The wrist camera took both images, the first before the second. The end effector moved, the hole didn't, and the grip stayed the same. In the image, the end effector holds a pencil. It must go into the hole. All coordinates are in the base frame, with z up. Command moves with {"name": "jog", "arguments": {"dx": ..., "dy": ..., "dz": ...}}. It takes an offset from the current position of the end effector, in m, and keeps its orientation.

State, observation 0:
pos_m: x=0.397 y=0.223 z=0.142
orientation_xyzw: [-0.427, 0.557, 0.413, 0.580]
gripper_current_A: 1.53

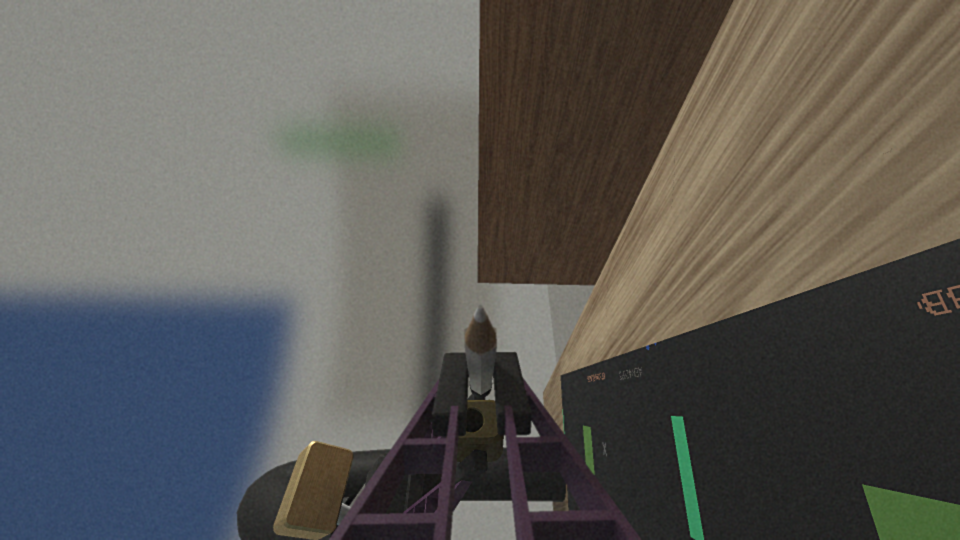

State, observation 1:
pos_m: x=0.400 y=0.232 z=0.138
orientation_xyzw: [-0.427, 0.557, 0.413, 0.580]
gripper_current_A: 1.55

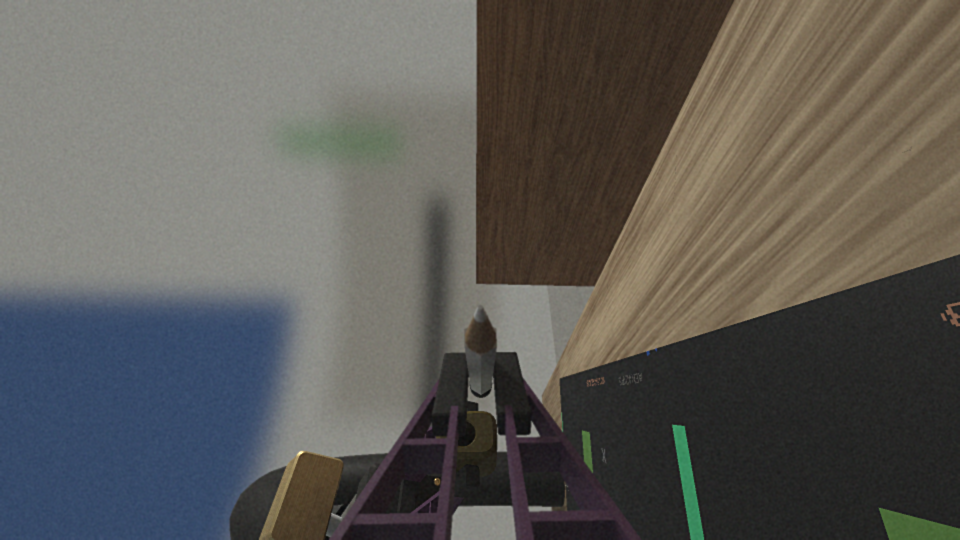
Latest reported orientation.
[-0.427, 0.557, 0.413, 0.580]
